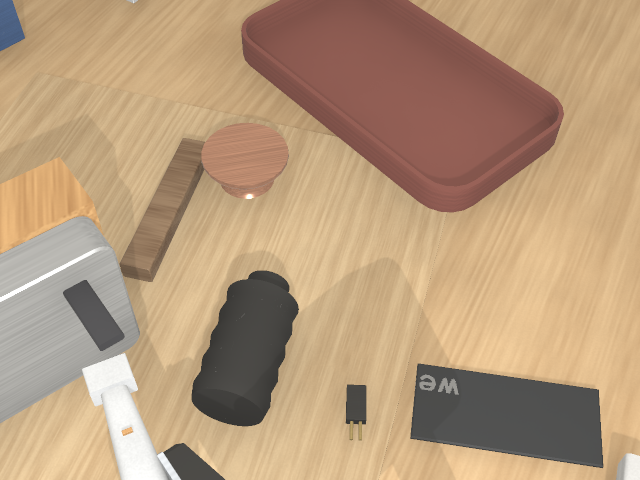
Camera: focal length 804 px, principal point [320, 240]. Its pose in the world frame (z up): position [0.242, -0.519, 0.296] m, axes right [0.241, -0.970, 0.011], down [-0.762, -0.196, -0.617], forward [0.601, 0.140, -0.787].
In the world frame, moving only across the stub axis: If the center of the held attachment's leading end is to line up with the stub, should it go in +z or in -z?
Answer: +z

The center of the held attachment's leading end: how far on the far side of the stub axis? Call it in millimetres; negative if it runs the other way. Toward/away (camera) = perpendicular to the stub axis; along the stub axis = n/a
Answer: 8.5

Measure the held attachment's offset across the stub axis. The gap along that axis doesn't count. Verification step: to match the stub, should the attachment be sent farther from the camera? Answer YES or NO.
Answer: NO

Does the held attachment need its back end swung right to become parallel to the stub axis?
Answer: Yes

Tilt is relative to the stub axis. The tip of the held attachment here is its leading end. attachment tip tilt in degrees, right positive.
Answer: 12

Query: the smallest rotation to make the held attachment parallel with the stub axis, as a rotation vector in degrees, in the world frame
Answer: [0, 0, 12]

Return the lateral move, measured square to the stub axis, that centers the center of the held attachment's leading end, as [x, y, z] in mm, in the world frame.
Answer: [3.9, -3.2, 9.2]
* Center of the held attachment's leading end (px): [105, 367]
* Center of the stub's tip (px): [111, 342]
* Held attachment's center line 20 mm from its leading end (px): [122, 416]
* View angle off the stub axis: 57°
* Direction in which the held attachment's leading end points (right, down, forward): [-0.42, -0.72, 0.55]
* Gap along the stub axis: 1.6 mm
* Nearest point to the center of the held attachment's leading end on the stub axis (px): [114, 345]
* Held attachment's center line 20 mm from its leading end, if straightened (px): [134, 410]
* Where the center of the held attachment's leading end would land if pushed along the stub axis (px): [103, 363]
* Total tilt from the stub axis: 12°
